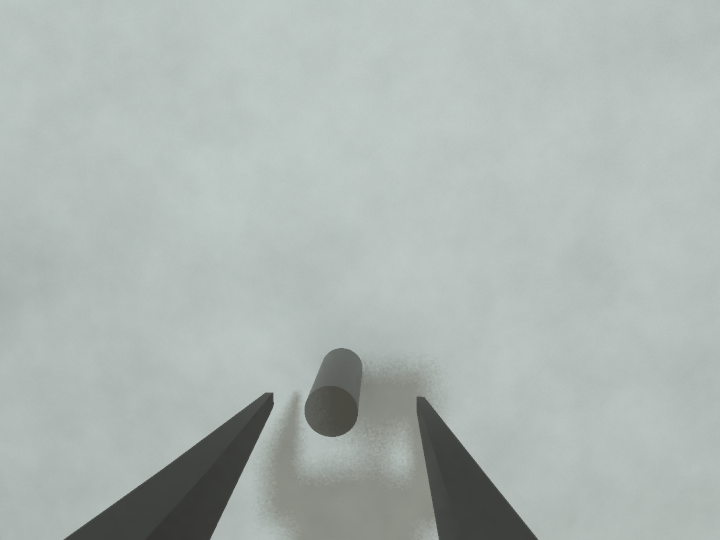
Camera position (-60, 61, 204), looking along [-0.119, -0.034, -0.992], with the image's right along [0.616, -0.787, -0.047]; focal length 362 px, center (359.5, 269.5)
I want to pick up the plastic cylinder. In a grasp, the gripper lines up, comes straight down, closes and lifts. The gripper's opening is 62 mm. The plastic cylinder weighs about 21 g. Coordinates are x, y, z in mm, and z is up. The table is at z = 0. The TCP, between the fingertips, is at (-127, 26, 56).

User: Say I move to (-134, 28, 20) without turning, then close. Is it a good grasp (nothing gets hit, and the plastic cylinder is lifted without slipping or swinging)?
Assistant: Yes

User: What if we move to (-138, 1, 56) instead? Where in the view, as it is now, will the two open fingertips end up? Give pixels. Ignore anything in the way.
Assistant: (305, 451) and (447, 456)

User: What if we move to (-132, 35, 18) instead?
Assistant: (275, 362) and (390, 365)

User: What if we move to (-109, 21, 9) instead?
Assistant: (323, 342) and (435, 344)
